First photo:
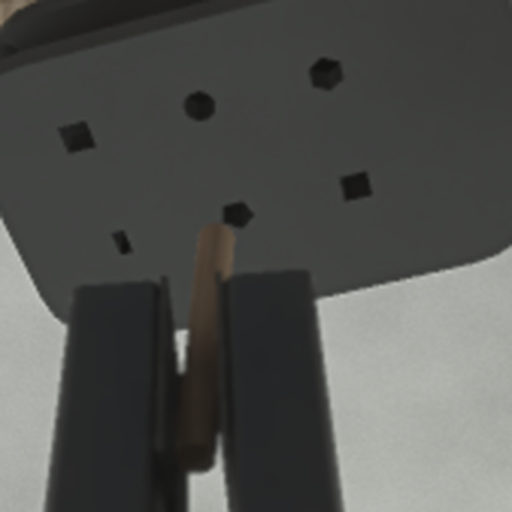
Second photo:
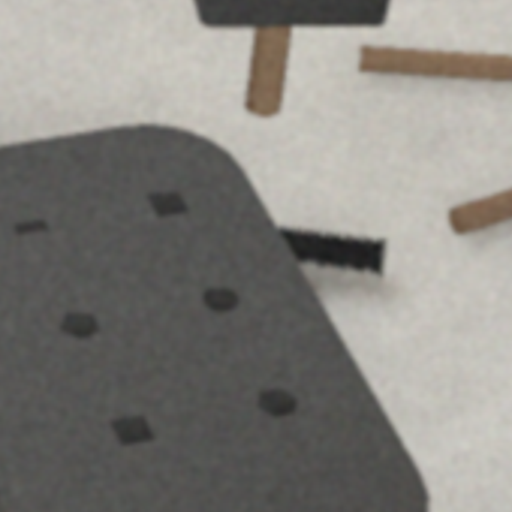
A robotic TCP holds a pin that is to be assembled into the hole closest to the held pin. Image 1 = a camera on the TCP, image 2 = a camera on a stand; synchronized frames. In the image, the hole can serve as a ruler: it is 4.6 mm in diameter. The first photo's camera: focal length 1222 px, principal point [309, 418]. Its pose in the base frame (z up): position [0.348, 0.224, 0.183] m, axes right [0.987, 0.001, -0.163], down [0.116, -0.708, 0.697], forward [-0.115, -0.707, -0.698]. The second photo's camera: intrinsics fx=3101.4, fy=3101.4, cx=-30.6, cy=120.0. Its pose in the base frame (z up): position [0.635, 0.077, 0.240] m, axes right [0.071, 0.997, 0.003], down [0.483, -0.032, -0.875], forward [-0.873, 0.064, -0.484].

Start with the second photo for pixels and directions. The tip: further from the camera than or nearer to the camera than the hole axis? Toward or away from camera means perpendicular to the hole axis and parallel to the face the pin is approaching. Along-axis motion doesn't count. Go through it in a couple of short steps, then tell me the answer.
The second photo: tip at [262, 105], hole at [220, 299]
The first photo: tip at [216, 238], hole at [199, 106]
Let g be the gap along the axis, d the offset away from the second photo's camera, and s the offset to the right in the second photo
s ≈ 1.1 mm
In the second photo it looks 23.3 mm out along the axis: 0.73 g + 0.68 d = 23.3
In the first photo it looks 3.0 mm across the axis (right is positive): -0.99 d + 0.13 s = 3.0
Solving: g = 34.6 mm, d = -2.9 mm
So: nearer
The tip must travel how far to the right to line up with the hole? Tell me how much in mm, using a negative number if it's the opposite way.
-1.1
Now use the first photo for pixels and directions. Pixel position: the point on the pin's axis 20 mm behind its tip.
[206, 342]
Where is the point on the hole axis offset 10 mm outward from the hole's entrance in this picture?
[197, 141]
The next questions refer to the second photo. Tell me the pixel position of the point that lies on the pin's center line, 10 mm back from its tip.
[272, 37]
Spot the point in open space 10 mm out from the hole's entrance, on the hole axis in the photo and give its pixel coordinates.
[230, 241]
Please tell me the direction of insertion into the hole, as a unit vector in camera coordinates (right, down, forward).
[-0.07, 0.76, 0.64]
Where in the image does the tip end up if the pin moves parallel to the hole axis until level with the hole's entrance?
[227, 316]
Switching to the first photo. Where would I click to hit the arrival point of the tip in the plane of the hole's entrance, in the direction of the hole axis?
[220, 103]
